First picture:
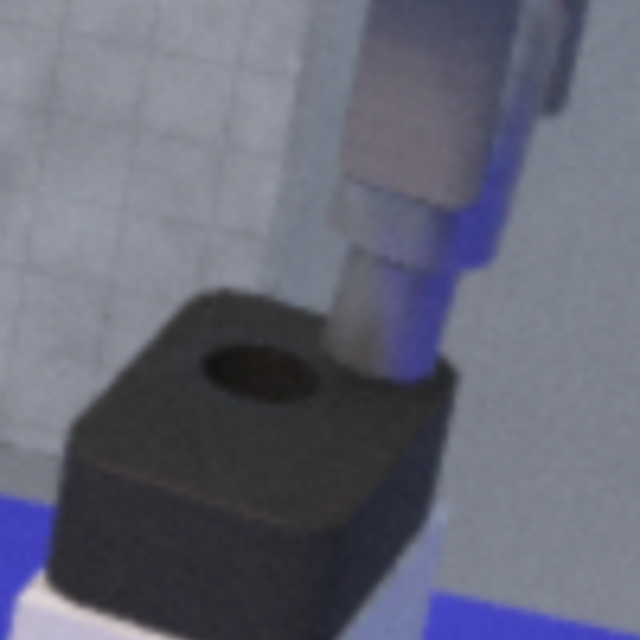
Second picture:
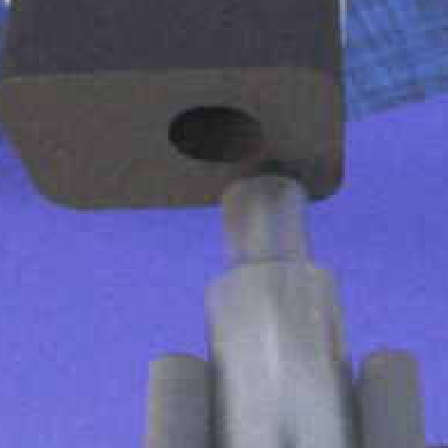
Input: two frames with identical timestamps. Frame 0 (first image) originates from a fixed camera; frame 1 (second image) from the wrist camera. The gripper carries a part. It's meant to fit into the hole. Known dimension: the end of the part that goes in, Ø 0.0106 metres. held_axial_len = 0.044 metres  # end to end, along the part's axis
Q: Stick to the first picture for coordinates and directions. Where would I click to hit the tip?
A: (373, 367)

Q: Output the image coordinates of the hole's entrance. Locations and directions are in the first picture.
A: (260, 373)

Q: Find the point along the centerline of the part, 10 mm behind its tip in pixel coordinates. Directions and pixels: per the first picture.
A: (400, 270)

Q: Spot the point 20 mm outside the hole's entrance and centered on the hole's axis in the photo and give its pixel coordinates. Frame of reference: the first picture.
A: (297, 180)

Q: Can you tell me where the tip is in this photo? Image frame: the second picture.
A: (263, 187)

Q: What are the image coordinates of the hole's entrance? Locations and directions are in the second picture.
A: (215, 135)

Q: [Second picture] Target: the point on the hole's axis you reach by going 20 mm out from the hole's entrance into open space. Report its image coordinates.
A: (209, 290)

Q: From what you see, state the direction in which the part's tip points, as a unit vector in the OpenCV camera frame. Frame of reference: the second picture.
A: [-0.09, -0.89, 0.45]

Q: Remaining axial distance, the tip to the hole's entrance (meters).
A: 0.001 m

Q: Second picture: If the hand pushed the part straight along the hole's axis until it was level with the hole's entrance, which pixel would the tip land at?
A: (263, 177)

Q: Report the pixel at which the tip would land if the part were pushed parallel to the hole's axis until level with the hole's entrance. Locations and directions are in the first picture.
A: (370, 381)

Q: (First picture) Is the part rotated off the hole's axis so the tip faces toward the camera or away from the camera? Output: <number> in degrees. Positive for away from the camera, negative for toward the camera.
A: -4

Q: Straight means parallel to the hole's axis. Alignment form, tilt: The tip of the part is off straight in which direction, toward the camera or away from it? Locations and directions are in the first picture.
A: The tip is off straight by 4° toward the camera.

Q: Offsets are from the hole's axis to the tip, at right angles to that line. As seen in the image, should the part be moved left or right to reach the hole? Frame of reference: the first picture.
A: Left

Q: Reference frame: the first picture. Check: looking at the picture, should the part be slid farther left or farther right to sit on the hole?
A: Farther left

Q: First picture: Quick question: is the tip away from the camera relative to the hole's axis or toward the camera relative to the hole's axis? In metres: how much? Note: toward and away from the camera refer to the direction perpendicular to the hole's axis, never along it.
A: Away, 0.002 m
